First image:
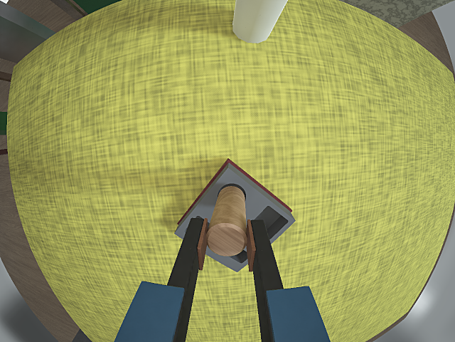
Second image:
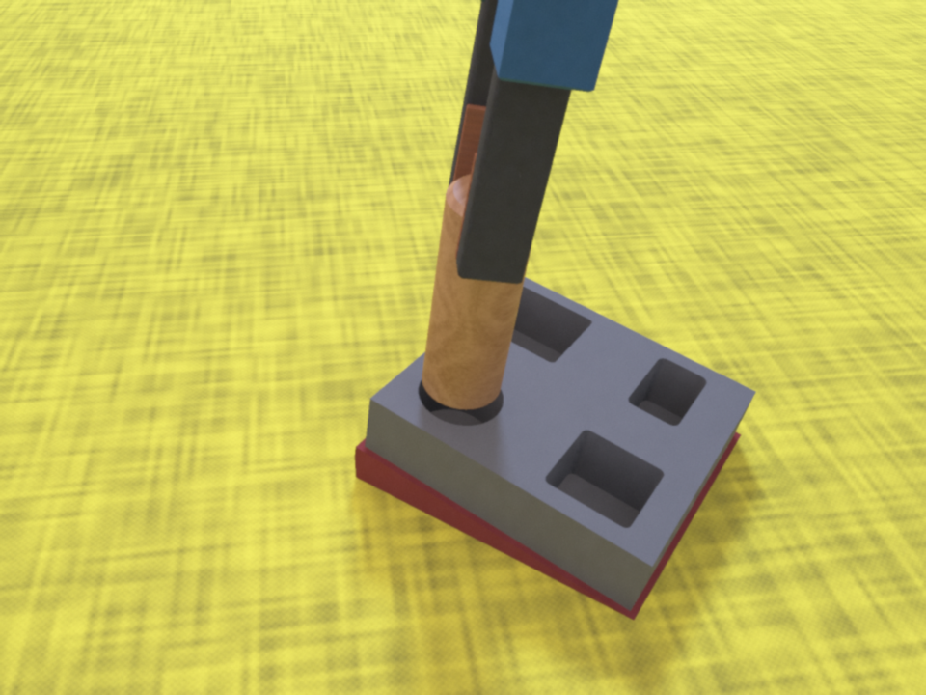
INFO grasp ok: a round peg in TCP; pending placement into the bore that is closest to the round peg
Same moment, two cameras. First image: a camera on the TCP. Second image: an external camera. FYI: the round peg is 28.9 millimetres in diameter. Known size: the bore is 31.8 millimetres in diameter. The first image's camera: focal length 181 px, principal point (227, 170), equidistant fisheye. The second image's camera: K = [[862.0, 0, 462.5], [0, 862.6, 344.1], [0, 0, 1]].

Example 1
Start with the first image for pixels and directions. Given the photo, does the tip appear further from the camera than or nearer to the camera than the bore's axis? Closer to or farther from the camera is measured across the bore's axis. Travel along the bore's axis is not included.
nearer
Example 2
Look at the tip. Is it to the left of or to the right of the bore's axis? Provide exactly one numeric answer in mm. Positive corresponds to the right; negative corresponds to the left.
-0.3
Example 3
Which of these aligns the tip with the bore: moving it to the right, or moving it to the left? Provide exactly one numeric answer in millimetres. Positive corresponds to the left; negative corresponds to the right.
-0.3
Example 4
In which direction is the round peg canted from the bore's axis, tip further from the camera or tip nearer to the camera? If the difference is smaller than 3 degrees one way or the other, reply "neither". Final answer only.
neither
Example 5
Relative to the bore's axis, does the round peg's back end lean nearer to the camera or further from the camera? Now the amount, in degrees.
nearer, 1.4 degrees
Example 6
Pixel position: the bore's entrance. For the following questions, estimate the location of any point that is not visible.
(231, 196)
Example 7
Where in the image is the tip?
(231, 198)
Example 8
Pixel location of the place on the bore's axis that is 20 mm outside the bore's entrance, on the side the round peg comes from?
(231, 204)
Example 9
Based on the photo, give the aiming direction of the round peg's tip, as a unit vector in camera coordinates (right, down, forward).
[0.07, -0.23, 0.97]
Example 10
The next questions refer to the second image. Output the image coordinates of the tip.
(460, 384)
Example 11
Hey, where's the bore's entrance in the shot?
(461, 394)
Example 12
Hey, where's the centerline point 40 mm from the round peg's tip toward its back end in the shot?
(475, 299)
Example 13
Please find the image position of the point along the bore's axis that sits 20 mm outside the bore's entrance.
(469, 353)
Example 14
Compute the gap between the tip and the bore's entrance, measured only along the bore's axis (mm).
5.3 mm
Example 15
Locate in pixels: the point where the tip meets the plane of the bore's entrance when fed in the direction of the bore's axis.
(458, 394)
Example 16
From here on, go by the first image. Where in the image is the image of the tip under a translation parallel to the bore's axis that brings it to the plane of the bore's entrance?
(231, 196)
